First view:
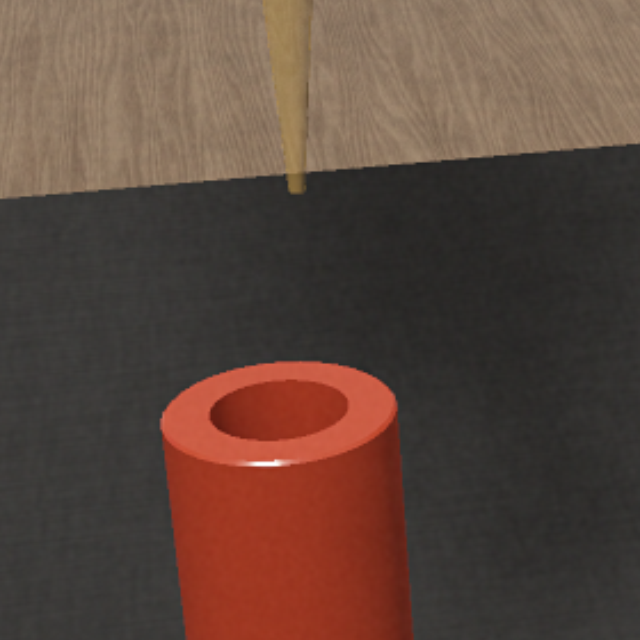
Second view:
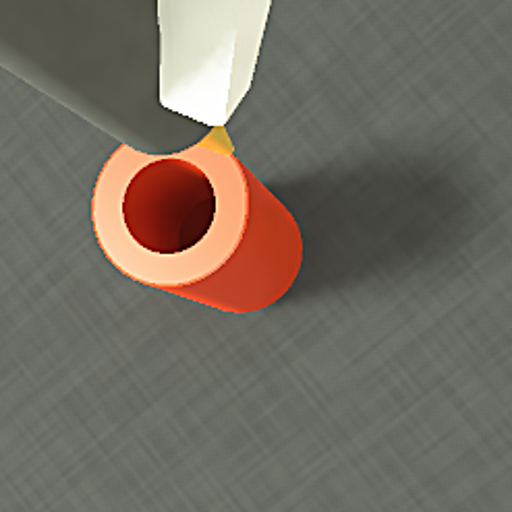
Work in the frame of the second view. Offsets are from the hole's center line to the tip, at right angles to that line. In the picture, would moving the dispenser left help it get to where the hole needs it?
Yes
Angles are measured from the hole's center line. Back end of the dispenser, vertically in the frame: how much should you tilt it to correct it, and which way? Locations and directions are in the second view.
2°, up
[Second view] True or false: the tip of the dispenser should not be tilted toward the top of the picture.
True
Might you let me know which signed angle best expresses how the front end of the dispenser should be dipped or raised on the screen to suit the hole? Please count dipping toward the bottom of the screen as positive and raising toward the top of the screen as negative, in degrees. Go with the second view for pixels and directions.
+2°
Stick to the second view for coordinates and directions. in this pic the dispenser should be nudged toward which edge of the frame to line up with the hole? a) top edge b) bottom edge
b
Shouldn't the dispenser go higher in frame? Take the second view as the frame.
No
